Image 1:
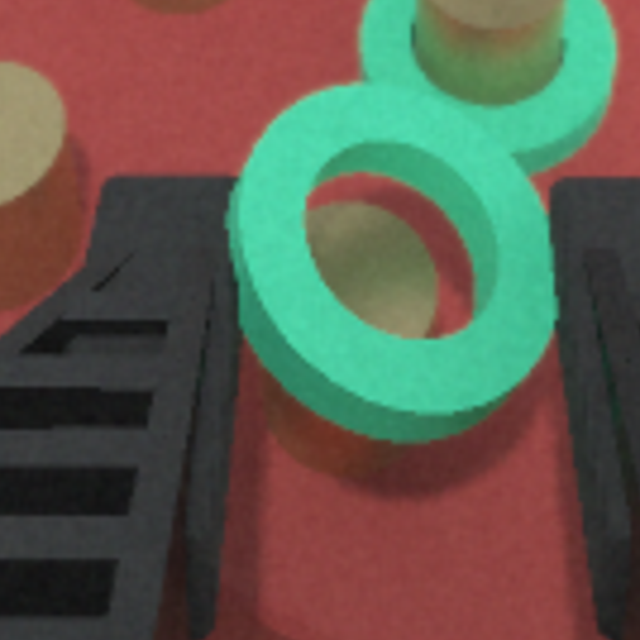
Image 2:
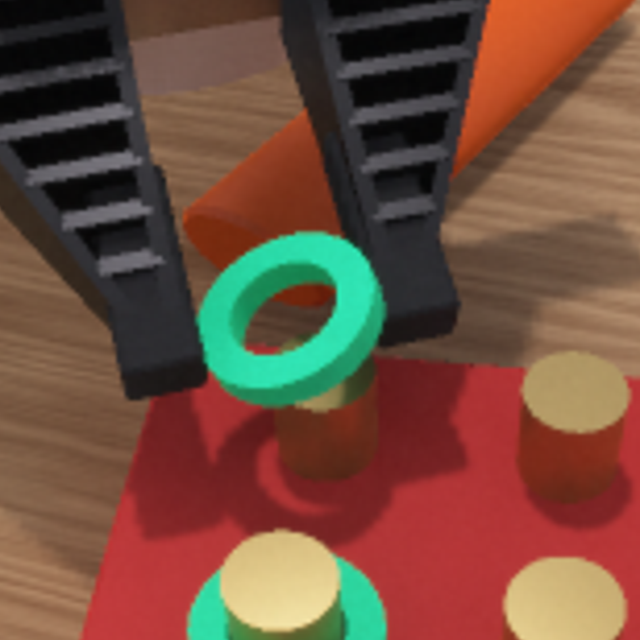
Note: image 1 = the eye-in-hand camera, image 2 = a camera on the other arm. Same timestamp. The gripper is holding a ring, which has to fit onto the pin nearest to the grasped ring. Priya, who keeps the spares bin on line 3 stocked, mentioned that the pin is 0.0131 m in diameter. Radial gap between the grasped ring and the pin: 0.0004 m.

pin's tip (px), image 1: (345, 286)
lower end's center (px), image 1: (381, 267)
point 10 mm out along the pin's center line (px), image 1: (345, 207)
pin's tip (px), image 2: (322, 369)
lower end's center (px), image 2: (296, 328)
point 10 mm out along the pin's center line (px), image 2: (318, 313)
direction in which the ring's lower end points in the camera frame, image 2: [0.26, 0.64, 0.73]
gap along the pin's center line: 6.1 mm
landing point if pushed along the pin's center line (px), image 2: (299, 362)
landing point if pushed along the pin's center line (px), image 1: (380, 314)
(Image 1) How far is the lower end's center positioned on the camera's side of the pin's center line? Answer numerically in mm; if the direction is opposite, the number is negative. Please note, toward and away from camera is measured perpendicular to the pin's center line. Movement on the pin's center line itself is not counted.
2.0
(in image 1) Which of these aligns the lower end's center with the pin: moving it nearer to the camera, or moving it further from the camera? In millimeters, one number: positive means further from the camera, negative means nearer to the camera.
2.0
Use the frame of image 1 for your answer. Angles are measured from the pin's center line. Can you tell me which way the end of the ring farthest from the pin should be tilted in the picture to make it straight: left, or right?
Left
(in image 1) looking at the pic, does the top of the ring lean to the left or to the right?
right
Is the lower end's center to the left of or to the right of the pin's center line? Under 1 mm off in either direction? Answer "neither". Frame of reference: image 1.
right
